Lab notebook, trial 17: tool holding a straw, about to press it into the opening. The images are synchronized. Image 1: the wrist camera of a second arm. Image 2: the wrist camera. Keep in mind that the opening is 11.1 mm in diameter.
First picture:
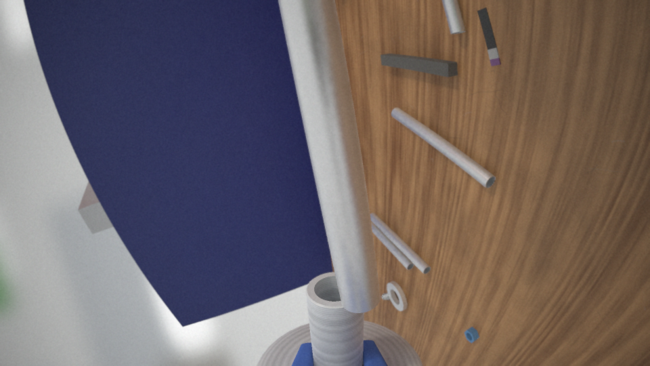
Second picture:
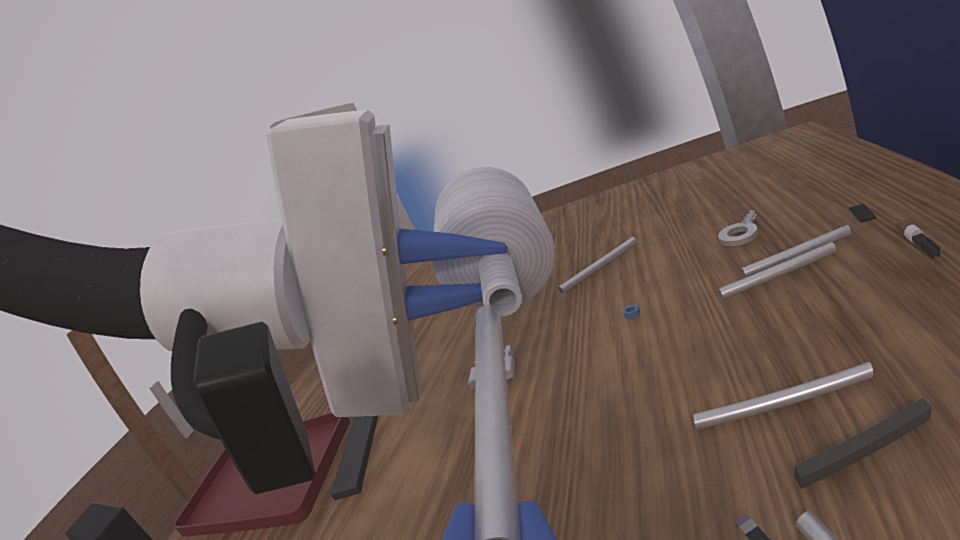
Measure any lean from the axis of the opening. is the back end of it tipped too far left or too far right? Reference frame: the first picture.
left

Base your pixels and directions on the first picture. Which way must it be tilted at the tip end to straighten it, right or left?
left

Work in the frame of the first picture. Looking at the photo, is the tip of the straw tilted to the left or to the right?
To the right.

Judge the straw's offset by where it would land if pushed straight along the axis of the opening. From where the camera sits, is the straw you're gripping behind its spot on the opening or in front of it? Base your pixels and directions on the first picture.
In front

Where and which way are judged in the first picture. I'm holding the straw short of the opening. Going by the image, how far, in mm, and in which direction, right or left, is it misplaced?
6.5 mm, right

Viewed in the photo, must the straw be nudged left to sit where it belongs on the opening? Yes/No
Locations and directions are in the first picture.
Yes

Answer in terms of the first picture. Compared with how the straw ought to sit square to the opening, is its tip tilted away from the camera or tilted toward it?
Away from the camera

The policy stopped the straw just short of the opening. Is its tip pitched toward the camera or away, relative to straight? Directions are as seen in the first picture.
Its tip is pitched away from the camera.

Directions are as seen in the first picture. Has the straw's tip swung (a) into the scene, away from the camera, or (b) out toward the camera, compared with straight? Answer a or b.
a
